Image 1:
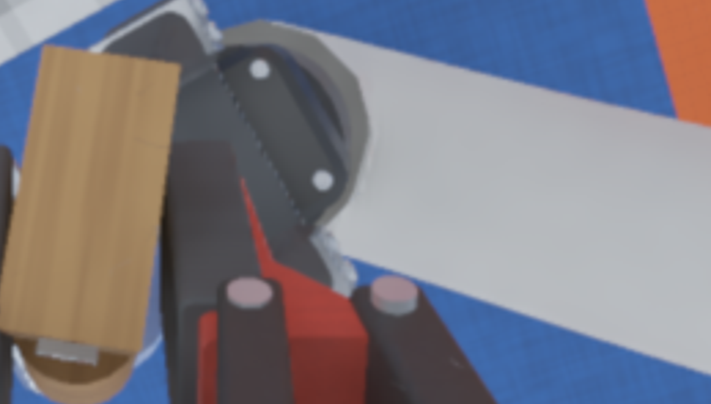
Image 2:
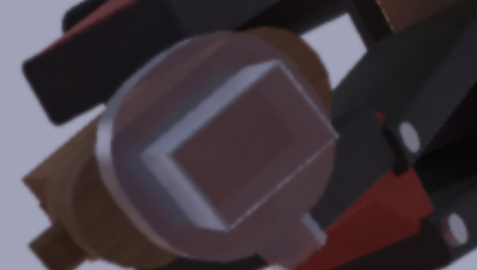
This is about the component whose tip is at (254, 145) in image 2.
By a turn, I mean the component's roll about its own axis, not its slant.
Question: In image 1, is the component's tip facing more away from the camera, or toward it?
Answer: away

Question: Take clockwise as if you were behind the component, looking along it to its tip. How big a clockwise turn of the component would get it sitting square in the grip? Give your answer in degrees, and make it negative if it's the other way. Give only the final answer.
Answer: -10

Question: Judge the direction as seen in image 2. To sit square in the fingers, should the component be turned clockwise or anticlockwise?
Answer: clockwise

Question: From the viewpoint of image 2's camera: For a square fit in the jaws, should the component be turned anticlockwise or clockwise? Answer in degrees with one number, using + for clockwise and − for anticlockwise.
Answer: 10

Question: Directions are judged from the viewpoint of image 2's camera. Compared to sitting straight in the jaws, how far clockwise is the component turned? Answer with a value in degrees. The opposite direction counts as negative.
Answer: -10
